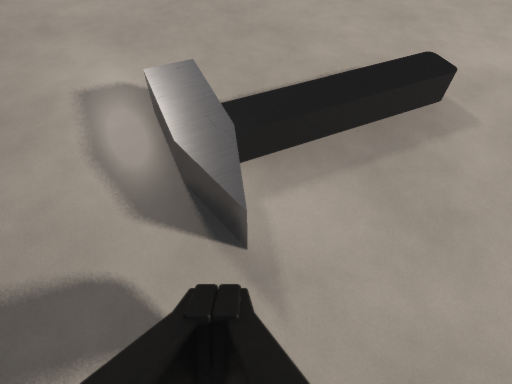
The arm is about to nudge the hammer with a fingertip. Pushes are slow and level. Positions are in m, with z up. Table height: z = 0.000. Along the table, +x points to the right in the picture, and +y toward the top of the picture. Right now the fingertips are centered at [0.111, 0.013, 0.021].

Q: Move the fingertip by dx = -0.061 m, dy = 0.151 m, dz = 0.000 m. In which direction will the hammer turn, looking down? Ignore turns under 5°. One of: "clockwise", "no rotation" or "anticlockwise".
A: no rotation

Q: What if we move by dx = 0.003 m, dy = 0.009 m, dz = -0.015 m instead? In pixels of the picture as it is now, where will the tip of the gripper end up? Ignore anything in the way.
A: [229, 306]

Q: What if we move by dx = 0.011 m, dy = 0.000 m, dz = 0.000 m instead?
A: [250, 316]

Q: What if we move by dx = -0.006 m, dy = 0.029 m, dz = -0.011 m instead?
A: [209, 254]

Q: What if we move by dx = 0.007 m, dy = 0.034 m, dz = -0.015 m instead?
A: [242, 249]
